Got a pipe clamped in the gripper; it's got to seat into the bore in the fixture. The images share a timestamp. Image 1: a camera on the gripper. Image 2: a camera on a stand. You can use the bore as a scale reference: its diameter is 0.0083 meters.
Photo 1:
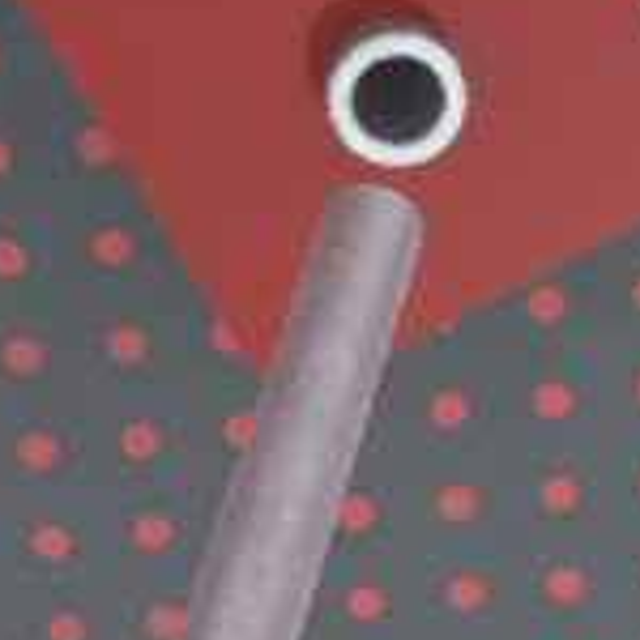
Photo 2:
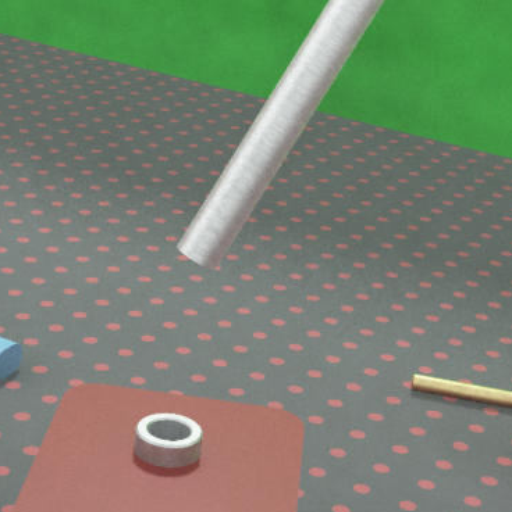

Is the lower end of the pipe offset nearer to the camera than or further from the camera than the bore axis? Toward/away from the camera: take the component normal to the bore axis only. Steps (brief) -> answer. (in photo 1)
Photo 1: tip at (373,221), bore at (398,101)
Photo 2: tip at (195,258), bore at (169,429)
Let g be the gap along the axis, d the offset away from photo 1's camera, and s the offset to the right in photo 1
s ≈ -3.1 mm
In photo 1 it looks 8.9 mm out along the axis: 0.3 g + 0.95 d + 0.02 s = 8.9
In photo 2 it looks 30.3 mm out along the axis: 0.87 g + 0.43 d + 0.23 s = 30.3
Solving: g = 36.7 mm, d = -2.2 mm
=> Nearer
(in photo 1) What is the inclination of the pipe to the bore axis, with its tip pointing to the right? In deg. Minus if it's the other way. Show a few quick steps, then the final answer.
Tip at (373,221)
30 mm back along its center line: (278,514)
If it were straight, that would be at (387,373)
The difference has a component of 128.1 px to the left
At about 14.47 px/mm, that's 128.1 / 14.47 = 8.9 mm
Its back end leans asin(8.9 / 30) = 17° that way, so its tip points to the right
=> 17
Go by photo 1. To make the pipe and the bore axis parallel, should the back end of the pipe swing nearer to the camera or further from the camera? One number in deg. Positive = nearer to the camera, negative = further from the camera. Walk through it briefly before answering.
Tip at (373,221)
30 mm back along its center line: (278,514)
If it were straight, that would be at (387,373)
The difference has a component of 150.0 px further from the camera
At about 13.17 px/mm, that's 150.0 / 13.17 = 11.4 mm
Its back end leans asin(11.4 / 30) = 22° that way, so its tip points nearer to the camera
=> 22
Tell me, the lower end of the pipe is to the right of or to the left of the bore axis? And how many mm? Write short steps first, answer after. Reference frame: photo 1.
Tip at (373,221), bore at (398,101)
Gap along the axis ≈ 36.7 mm
Pushed straight in, it lands at (360,82)
Its miss has a component of 34.8 px to the left
Scale that way ≈ 11.13 px/mm
Offset = 34.8 / 11.13 = 3.1 mm
=> 3.1 mm left
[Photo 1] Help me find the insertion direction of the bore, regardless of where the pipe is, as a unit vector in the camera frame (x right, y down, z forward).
[0.00, -0.42, 0.91]
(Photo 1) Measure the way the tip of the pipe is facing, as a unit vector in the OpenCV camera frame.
[0.25, -0.74, 0.62]
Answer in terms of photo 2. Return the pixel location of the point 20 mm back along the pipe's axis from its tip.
(256,161)
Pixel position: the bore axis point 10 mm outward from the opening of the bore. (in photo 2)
(173,382)
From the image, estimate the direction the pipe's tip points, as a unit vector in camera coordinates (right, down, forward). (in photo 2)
[-0.52, 0.83, 0.18]
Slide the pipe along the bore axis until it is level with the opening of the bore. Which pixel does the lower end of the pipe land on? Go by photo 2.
(177,438)
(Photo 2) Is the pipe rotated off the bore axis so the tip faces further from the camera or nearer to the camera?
Nearer
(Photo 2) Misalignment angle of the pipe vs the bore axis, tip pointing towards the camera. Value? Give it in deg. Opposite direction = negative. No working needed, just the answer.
13
